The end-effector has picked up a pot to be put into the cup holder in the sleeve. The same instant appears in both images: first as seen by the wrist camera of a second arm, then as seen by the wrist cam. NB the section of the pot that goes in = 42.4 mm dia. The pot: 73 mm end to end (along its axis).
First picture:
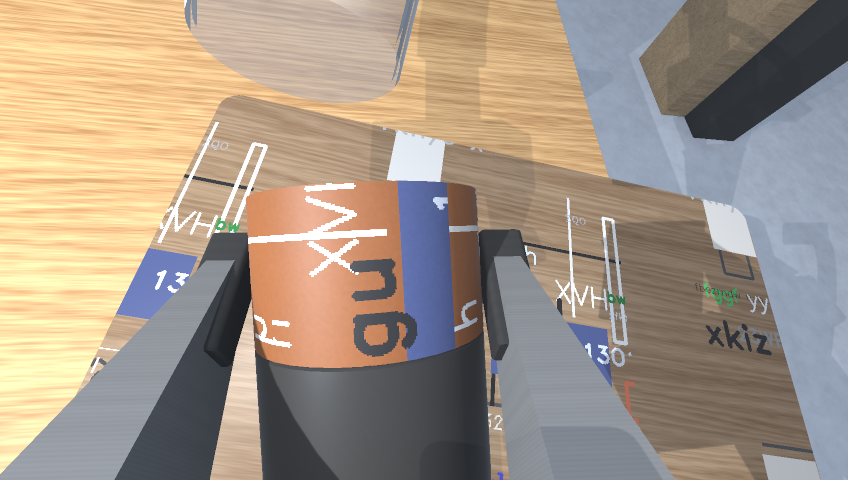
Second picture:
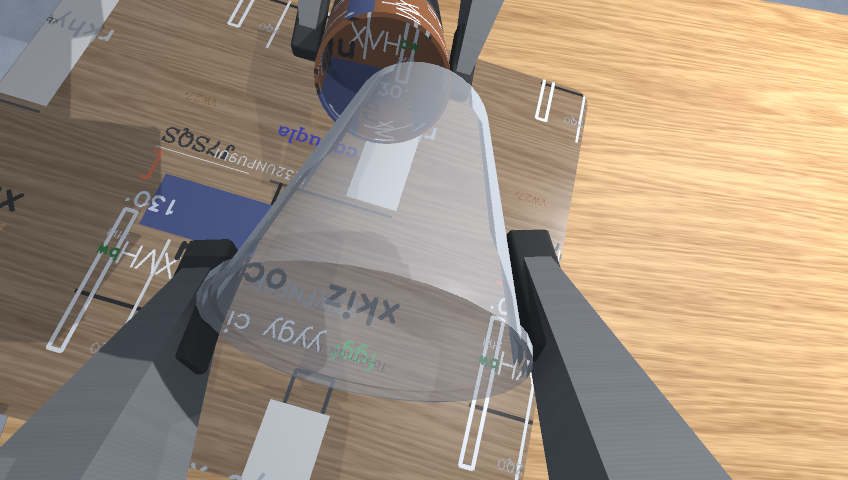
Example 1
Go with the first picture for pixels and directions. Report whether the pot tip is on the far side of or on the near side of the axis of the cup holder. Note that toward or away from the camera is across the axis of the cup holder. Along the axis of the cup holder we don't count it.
near side
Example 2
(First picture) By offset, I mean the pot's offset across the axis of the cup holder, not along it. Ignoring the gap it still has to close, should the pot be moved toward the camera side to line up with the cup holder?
No
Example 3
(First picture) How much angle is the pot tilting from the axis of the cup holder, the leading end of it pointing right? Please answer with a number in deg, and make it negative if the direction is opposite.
-10
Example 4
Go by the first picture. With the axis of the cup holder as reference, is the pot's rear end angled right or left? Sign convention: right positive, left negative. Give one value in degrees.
10
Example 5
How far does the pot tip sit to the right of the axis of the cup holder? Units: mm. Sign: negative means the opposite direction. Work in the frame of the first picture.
-12
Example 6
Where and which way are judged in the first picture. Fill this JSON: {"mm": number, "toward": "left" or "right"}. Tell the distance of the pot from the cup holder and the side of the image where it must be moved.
{"mm": 12, "toward": "right"}
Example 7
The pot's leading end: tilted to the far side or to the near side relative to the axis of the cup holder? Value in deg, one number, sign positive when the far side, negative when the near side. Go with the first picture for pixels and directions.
-3
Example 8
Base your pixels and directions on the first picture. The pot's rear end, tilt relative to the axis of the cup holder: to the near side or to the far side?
far side
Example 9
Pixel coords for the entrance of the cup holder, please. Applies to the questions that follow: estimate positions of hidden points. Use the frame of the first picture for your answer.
(366, 197)
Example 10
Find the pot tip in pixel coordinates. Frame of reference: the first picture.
(301, 57)
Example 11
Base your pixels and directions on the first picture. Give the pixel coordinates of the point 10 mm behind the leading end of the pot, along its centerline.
(307, 13)
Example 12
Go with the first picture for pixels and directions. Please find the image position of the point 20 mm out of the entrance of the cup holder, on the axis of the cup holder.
(361, 109)
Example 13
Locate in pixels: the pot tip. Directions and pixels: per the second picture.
(420, 128)
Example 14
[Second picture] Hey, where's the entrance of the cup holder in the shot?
(383, 87)
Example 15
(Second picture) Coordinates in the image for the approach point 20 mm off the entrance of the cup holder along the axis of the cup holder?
(382, 117)
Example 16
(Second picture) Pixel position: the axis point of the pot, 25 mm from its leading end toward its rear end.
(406, 183)
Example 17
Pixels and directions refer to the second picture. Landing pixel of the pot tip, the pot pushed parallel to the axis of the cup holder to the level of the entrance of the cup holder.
(417, 81)
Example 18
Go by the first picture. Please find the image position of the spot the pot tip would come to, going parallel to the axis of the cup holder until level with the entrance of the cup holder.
(310, 197)
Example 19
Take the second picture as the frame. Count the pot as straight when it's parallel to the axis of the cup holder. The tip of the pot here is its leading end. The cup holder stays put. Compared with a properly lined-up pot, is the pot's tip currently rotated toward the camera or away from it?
The tip is rotated 3° toward the camera.
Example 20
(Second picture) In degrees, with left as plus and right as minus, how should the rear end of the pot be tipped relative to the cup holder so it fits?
-10°
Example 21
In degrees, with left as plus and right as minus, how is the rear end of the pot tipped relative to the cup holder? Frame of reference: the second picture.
+10°
